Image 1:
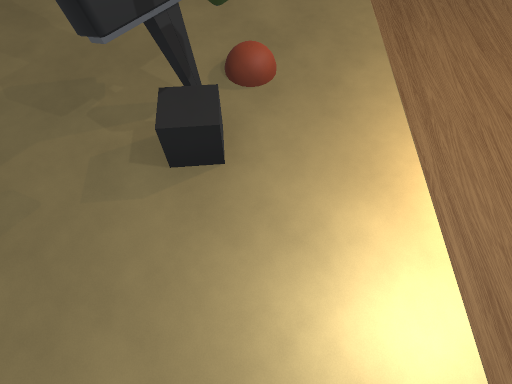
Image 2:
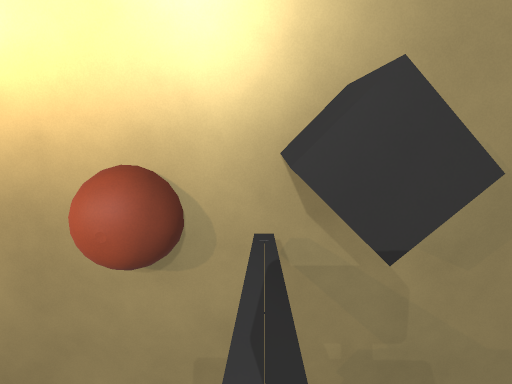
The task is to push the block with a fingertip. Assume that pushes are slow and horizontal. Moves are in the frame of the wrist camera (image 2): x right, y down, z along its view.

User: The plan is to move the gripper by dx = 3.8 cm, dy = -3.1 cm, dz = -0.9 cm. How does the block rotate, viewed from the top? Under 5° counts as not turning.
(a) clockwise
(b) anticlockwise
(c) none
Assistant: b
